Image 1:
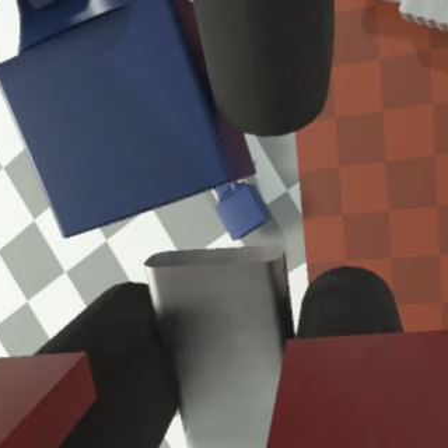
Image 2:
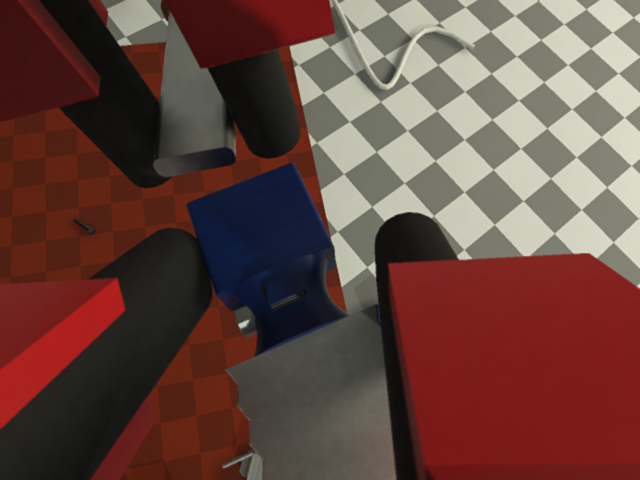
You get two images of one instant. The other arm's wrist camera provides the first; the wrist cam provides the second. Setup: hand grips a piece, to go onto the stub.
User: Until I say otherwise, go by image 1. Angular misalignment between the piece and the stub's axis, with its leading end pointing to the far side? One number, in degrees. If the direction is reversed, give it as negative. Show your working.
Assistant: If it were straight, the piece would be seen about 75° from end-on
It's seen about 91° from end-on
Its rear end leans 91 - 75 = 16° to the far side, so its leading end points to the near side
Final answer: -16
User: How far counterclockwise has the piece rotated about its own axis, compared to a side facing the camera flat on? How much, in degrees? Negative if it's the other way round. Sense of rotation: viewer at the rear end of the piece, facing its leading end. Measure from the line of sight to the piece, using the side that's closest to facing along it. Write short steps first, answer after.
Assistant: Across its leading end, its midline runs from [85, 232] to [247, 177]
Square to the camera, that would run from [73, 236] to [249, 176]
So it's rolled about 23° clockwise
Final answer: -23
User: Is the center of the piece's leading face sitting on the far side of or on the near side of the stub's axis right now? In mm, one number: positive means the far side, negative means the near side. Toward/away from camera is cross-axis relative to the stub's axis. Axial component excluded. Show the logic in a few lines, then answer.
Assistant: Image 1: leading end at [163, 206], stub at [213, 256]
Image 2: leading end at [246, 196], stub at [195, 162]
Let g be the gap along the axis, d the offset away from image 1's camera, and s the offset to the right in image 1
s ≈ -4.7 mm
In image 1 it looks 7.0 mm out along the axis: 0.94 g + 0.34 d + 0.01 s = 7.0
In image 2 it looks 10.4 mm across the axis (right is positive): 0.65 d - 0.76 s = 10.4
Solving: g = 3.7 mm, d = 10.5 mm
Final answer: +10.5
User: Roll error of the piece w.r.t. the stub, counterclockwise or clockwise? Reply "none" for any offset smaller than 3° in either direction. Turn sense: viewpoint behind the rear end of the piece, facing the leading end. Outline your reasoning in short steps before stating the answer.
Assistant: Across its leading end, its midline runs from [85, 232] to [247, 177]
Matched to the stub, that would run from [85, 232] to [247, 177]
So it's rolled about 0°
Final answer: none
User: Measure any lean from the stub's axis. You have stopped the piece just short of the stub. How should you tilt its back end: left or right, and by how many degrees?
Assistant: Right, 9°
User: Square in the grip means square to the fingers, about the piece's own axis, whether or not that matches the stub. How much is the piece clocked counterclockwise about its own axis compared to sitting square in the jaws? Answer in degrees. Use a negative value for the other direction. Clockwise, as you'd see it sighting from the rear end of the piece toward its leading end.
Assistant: -4
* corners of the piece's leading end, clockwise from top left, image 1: [60, 240], [234, 180], [258, 173], [106, 226]
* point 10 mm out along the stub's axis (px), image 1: [197, 166]
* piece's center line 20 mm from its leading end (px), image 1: [99, 37]
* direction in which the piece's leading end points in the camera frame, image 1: [0.31, 0.92, 0.25]
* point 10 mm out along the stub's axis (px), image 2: [194, 200]
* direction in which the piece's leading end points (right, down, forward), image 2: [-0.39, -0.83, 0.39]
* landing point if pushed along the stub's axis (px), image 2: [245, 183]
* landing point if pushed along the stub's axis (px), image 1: [169, 235]
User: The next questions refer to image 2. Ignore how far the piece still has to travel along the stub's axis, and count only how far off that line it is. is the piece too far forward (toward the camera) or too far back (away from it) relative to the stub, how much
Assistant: too far back, 5.8 mm
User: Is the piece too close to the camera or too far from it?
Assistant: Too far
